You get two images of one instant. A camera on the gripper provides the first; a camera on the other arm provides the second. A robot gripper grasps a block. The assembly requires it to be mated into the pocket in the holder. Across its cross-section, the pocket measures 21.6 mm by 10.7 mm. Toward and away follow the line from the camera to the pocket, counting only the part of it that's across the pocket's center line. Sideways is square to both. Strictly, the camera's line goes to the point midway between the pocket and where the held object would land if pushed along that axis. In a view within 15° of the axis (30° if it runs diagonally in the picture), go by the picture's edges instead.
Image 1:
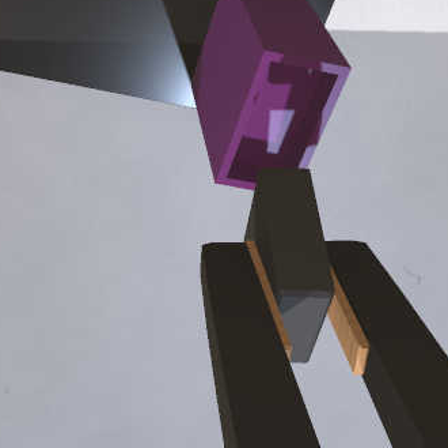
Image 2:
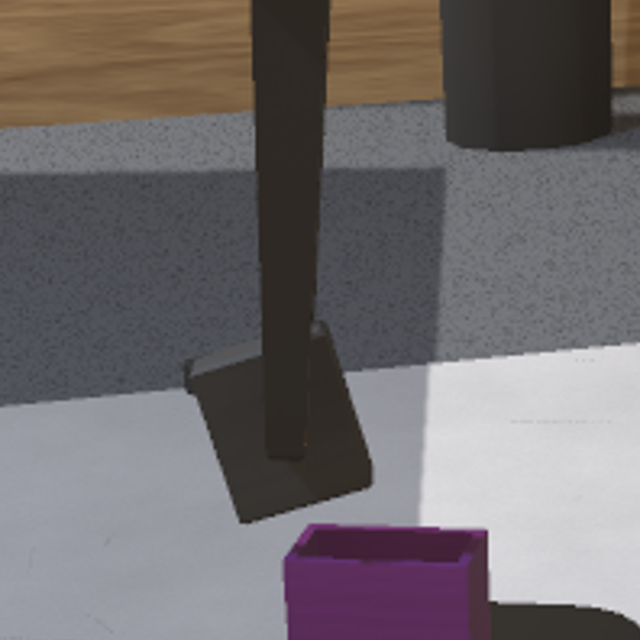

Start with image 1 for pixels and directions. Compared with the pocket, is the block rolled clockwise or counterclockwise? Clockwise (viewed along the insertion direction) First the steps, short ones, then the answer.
Across its leading end, its midline runs from (254, 203) to (293, 204)
Matched to the pocket, that would run from (255, 200) to (292, 207)
So it's rolled about 13° counterclockwise
=> Counterclockwise
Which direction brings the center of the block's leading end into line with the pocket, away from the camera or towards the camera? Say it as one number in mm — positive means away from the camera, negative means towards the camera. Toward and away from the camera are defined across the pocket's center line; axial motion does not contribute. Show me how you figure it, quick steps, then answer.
Image 1: leading end at (274, 204), pocket at (280, 128)
Image 2: leading end at (308, 499), pocket at (385, 544)
Let g be the gap along the axis, d the offset away from image 1's camera, and s the offset to the right in image 1
s ≈ -4.9 mm
In image 1 it looks 10.6 mm out along the axis: 0.56 g + 0.83 d + 0.03 s = 10.6
In image 2 it looks 6.6 mm out along the axis: 0.93 g - 0.13 d - 0.34 s = 6.6
Solving: g = 6.5 mm, d = 8.6 mm
=> -8.6
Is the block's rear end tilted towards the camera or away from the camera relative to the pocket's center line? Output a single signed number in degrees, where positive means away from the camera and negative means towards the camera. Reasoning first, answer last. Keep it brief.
Leading end at (274, 204)
20 mm back along its center line: (292, 318)
If it were straight, that would be at (305, 295)
The difference has a component of 21.9 px away from the camera
At about 5.38 px/mm, that's 21.9 / 5.38 = 4.1 mm
Its rear end leans asin(4.1 / 20) = 12° that way, so its leading end points towards the camera
=> 12
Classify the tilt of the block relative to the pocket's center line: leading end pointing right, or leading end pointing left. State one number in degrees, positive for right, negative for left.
8
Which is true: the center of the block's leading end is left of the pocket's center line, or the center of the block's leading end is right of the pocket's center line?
Left
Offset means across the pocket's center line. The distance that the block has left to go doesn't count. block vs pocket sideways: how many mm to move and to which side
4.9 mm, right
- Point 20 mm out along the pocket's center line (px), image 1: (312, 206)
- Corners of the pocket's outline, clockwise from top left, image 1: (270, 61), (338, 74), (288, 189), (226, 177)
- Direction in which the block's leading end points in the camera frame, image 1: [0.06, -0.70, 0.71]
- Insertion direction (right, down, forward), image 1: [0.01, -0.51, 0.86]
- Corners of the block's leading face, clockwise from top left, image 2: (249, 510), (370, 474), (369, 488), (246, 524)
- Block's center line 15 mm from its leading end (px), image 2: (273, 394)
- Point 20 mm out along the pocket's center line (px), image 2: (377, 400)
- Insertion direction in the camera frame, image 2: [0.09, 0.92, 0.39]
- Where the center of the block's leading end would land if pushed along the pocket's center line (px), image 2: (311, 545)
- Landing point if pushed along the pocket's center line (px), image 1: (265, 179)
